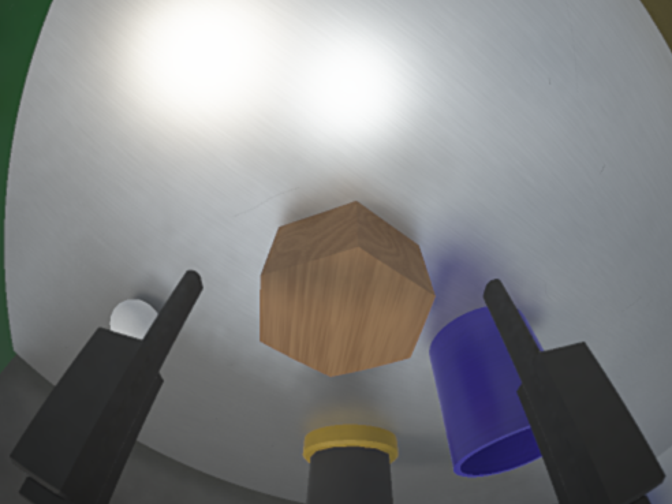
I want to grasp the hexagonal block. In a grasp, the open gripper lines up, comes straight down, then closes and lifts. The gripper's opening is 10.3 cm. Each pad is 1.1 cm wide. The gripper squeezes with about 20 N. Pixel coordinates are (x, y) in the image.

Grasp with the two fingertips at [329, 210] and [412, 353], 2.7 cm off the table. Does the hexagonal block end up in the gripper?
Yes.
